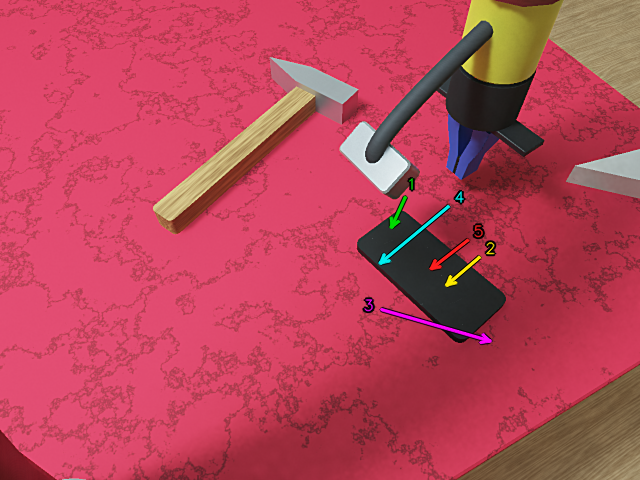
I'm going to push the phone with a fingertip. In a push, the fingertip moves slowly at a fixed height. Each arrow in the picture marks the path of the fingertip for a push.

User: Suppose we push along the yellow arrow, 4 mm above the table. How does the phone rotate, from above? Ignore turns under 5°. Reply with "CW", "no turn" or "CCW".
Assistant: CW
